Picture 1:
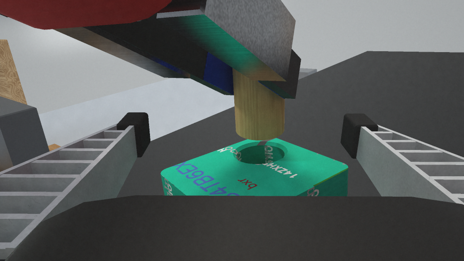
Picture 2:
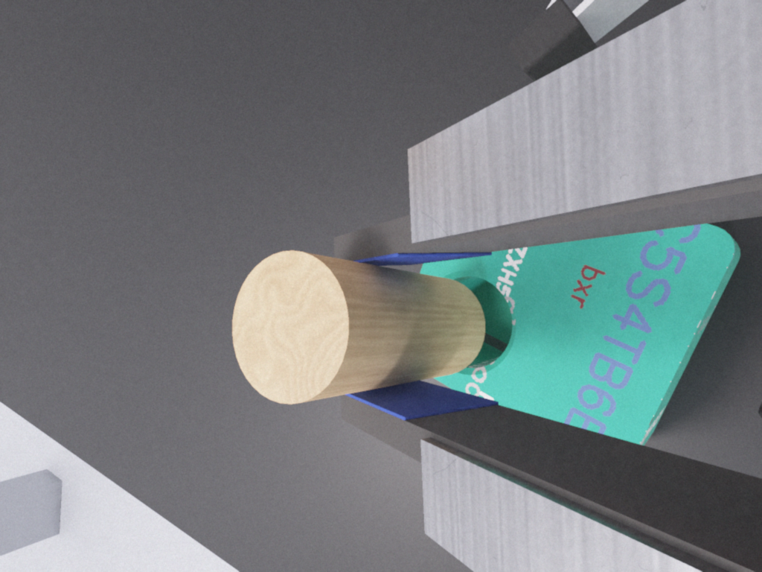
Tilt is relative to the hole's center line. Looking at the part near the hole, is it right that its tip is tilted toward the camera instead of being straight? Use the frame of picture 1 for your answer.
No

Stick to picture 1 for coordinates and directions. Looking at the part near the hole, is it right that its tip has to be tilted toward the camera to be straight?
Yes

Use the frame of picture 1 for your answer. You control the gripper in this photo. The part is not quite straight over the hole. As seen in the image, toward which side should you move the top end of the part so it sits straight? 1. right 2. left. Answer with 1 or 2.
2

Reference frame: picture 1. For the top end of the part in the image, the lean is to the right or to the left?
right

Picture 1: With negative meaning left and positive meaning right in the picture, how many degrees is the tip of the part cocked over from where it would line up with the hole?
-2°

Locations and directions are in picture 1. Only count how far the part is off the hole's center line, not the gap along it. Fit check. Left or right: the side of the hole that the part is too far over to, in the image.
Right

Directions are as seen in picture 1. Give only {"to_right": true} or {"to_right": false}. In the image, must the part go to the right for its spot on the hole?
{"to_right": false}

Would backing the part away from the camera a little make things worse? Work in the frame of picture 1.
Yes

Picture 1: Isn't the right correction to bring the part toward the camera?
Yes

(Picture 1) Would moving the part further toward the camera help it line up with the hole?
Yes
